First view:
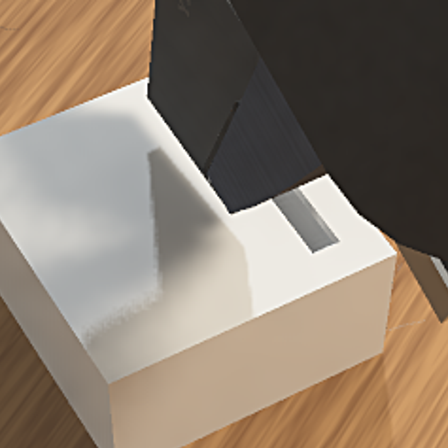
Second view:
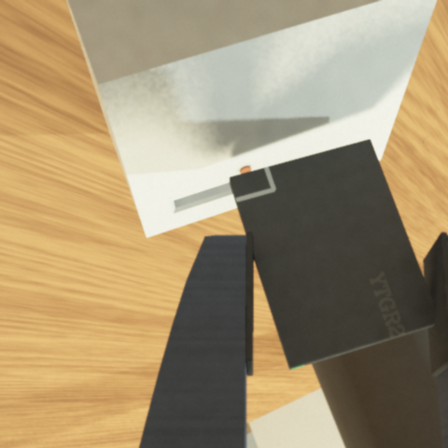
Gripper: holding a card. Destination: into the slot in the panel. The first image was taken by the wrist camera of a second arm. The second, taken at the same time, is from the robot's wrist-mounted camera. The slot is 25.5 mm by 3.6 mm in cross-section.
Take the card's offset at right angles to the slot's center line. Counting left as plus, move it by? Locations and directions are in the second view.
10.0 mm

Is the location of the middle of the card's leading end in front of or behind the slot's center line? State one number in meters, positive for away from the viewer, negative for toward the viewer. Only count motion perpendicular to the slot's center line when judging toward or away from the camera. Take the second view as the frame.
-0.0069

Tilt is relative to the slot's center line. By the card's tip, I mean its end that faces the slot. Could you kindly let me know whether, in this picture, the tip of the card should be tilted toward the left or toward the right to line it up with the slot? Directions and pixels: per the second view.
The tip should be tilted toward the left.

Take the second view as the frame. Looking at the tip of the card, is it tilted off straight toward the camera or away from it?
Toward
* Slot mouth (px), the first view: (277,185)
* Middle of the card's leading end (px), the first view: (194,153)
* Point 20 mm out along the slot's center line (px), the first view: (282,81)
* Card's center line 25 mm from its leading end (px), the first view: (211,19)
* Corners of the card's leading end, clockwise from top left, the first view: (146,98), (159,93), (243,210), (231,215)
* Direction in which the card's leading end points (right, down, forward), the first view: [-0.13, 0.48, 0.87]
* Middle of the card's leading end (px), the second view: (299,159)
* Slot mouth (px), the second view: (245,183)
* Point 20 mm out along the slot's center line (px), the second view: (287,285)
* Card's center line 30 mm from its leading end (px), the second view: (361,334)
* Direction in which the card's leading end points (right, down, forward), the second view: [-0.30, -0.92, 0.25]
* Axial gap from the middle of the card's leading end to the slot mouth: 0.0035 m
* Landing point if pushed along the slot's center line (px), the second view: (291,142)
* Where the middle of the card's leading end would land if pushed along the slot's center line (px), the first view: (194,170)

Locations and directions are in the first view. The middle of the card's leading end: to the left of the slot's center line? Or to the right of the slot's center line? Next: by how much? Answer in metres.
Left, 0.0119 m

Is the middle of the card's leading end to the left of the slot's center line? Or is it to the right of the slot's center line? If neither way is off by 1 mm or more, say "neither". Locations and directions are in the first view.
Left
